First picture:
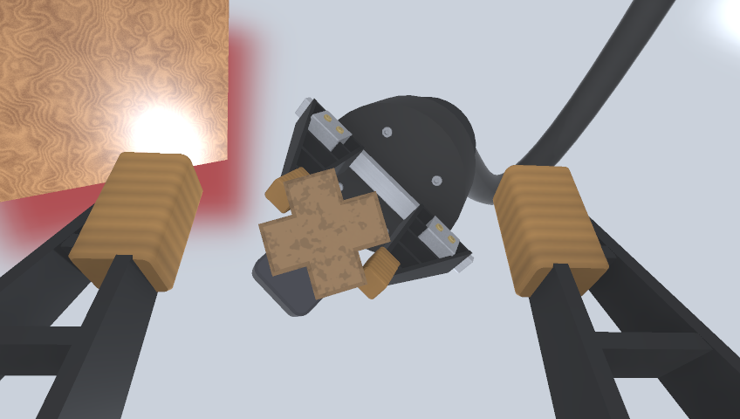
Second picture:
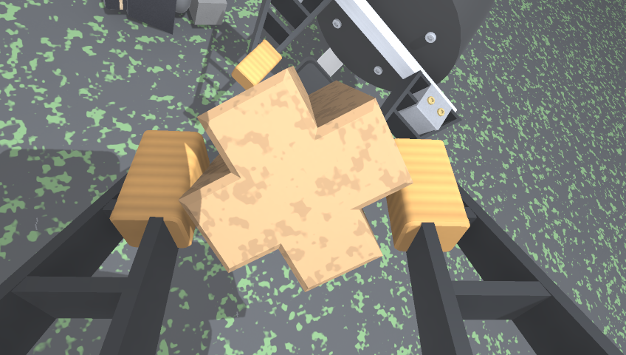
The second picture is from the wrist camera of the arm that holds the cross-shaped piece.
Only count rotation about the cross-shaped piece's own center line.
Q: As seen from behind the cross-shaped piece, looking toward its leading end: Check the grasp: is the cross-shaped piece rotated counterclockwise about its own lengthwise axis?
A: Yes

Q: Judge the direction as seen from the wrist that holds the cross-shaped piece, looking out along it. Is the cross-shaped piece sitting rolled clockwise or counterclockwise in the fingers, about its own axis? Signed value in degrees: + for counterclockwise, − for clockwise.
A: 30

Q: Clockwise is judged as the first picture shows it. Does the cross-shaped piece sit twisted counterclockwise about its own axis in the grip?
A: No
